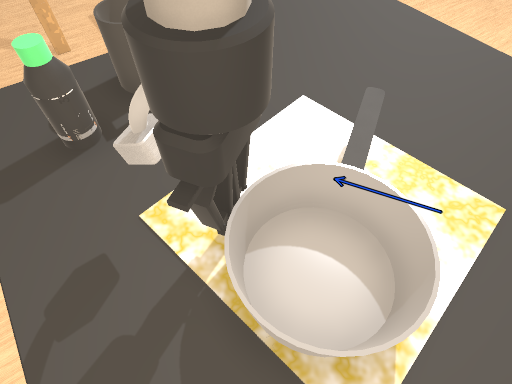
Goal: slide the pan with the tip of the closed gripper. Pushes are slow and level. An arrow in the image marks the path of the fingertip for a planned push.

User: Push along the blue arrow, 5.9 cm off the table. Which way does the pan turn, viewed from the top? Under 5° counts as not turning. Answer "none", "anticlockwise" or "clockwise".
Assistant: anticlockwise
